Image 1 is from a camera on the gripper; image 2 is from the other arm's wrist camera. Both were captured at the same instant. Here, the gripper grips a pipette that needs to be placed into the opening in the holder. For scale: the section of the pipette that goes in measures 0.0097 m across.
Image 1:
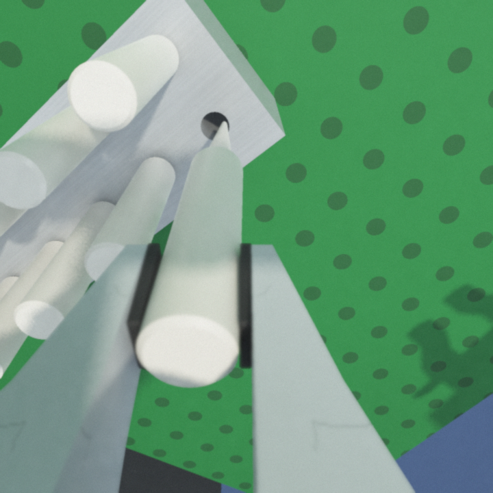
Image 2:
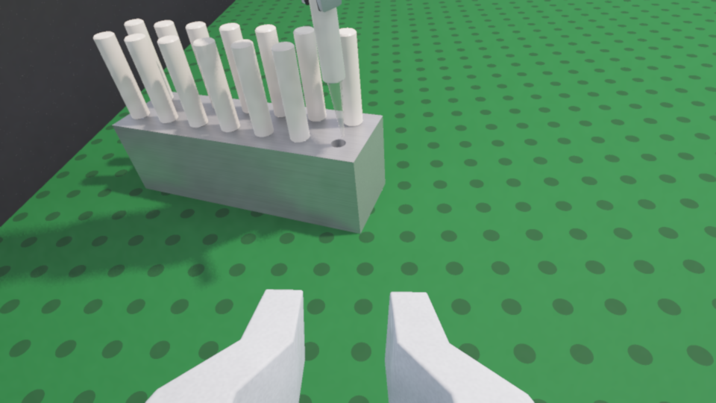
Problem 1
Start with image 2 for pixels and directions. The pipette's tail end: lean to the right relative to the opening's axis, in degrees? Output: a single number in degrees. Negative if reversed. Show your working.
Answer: Tip at [343, 136]
50 mm back along its center line: [332, 68]
If it were straight, that would be at [335, 67]
The difference has a component of 2.7 px to the left
At about 1.61 px/mm, that's 2.7 / 1.61 = 1.7 mm
Its tail end leans asin(1.7 / 50) = 2° that way, so its tip points to the right
So: -2
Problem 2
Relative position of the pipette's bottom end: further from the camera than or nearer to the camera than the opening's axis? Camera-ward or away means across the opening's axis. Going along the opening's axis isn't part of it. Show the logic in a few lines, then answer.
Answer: Image 2: tip at [343, 136], opening at [338, 143]
Image 1: tip at [224, 124], opening at [215, 126]
Let g be the gap along the axis, d the offset away from image 2's camera, and s the offset to the right in image 2
s ≈ 3.9 mm
In image 2 it looks 4.1 mm out along the axis: 0.85 g + 0.53 d = 4.1
In image 1 it looks 3.0 mm across the axis (right is positive): -0.98 d + 0.19 s = 3.0
Solving: g = 6.3 mm, d = -2.3 mm
So: Nearer
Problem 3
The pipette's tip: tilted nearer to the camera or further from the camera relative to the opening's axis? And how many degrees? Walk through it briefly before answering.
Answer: If it were straight, the pipette would be seen about 59° from end-on
It's seen about 58° from end-on
Its tail end leans 59 - 58 = 1° nearer to the camera, so its tip points further from the camera
So: Further, 1°
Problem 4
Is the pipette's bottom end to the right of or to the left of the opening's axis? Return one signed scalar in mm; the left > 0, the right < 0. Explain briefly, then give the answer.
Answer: Tip at [343, 136], opening at [338, 143]
Gap along the axis ≈ 6.3 mm
Pushed straight in, it lands at [343, 144]
Its miss has a component of 5.4 px to the right
Scale that way ≈ 1.4 px/mm
Offset = 5.4 / 1.4 = 3.9 mm
So: -3.9
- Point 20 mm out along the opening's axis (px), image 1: [211, 142]
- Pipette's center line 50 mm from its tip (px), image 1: [215, 180]
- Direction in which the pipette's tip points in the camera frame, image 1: [0.00, -0.54, 0.84]
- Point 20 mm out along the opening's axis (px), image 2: [335, 118]
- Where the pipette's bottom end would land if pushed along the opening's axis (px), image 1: [224, 119]
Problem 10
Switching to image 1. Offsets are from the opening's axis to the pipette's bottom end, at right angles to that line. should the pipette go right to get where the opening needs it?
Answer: no
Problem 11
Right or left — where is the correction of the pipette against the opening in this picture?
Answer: Left
